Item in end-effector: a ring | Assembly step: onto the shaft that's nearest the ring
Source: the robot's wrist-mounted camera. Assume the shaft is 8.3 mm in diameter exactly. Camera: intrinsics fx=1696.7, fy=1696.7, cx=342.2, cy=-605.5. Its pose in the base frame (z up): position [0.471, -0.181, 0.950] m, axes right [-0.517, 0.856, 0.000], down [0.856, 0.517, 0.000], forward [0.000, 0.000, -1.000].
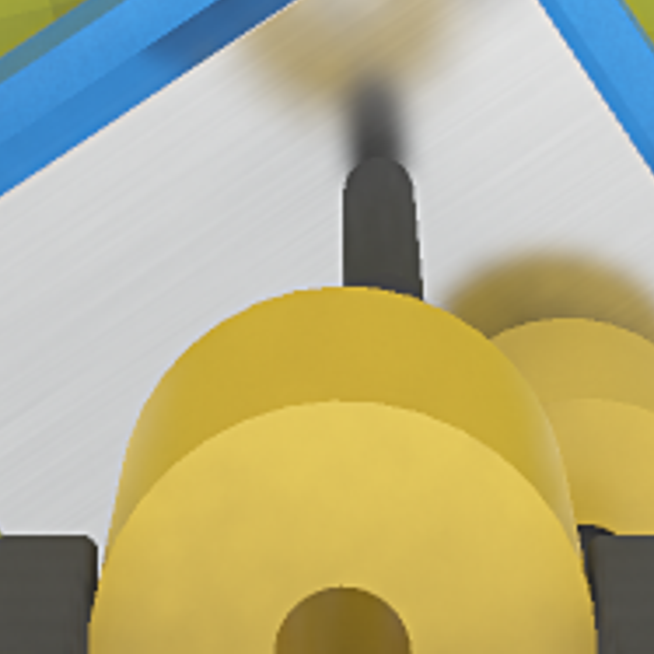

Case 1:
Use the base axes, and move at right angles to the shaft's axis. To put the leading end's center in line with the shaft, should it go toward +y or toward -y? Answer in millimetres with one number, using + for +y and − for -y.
4.5
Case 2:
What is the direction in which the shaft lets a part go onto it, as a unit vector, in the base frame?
[0.00, 0.00, -1.00]
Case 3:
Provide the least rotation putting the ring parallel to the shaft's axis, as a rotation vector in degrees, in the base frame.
[0, 0, 0]
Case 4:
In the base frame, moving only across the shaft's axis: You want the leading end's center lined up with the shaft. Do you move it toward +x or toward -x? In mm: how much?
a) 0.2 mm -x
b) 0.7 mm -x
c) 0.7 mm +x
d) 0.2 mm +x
b
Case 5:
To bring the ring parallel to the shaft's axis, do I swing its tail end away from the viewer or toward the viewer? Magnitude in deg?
0°
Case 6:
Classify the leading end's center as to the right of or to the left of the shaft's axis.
Left
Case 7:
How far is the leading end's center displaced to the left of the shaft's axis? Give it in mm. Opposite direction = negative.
4.2
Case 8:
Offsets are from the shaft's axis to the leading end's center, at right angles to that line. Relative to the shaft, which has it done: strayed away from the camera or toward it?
toward
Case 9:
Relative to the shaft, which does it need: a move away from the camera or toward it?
away
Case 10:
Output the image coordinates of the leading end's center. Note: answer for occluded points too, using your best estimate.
(342, 509)
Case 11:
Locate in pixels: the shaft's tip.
(384, 313)
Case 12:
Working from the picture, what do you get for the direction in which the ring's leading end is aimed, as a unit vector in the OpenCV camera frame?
[0.00, 0.00, 1.00]
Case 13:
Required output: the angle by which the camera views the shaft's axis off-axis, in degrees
28°
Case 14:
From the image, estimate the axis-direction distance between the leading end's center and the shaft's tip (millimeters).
33.0 mm
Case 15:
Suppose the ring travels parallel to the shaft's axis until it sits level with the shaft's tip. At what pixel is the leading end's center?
(342, 296)
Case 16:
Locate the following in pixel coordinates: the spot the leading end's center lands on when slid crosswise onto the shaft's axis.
(394, 530)
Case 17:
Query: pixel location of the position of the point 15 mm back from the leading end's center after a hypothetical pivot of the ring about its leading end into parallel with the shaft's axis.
(342, 643)
